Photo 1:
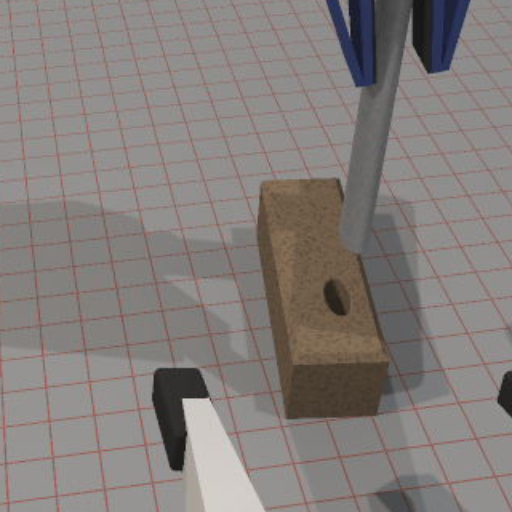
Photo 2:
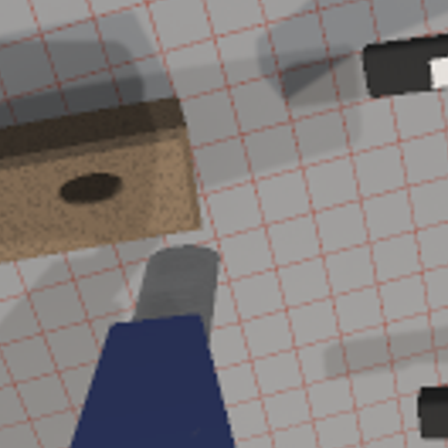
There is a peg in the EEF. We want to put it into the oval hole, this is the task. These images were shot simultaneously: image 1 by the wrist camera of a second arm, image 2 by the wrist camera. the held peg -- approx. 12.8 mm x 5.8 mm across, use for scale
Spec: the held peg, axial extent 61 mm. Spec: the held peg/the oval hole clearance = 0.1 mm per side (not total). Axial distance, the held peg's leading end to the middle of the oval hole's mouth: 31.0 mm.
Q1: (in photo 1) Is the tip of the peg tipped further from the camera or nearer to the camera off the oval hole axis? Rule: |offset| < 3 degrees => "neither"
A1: nearer
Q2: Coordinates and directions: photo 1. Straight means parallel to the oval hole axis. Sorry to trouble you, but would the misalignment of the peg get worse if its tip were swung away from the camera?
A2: No
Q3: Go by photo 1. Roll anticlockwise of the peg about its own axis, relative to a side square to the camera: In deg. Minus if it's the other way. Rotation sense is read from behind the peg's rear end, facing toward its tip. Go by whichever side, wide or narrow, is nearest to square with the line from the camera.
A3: 16.1
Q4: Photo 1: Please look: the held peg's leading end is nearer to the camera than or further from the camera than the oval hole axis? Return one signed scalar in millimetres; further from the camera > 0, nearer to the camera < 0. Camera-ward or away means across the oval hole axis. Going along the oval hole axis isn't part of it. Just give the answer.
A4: -16
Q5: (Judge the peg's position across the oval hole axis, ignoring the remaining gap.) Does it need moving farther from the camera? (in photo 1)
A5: Yes.
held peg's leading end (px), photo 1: [352, 241]
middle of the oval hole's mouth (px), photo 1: [337, 296]
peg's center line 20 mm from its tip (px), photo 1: [367, 155]
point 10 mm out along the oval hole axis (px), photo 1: [343, 266]
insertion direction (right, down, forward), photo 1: [0.03, 0.68, 0.73]
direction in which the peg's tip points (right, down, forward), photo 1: [-0.01, 0.79, 0.61]
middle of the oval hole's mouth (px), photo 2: [91, 188]
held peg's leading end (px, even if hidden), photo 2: [183, 258]
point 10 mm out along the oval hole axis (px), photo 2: [91, 208]
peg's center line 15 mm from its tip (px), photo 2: [176, 298]
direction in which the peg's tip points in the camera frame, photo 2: [0.15, -0.52, 0.84]
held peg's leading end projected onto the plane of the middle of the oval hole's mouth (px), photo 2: [169, 190]
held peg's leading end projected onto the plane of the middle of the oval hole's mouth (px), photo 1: [335, 341]
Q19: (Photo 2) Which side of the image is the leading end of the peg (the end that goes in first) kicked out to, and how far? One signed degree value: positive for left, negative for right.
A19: -9.7°
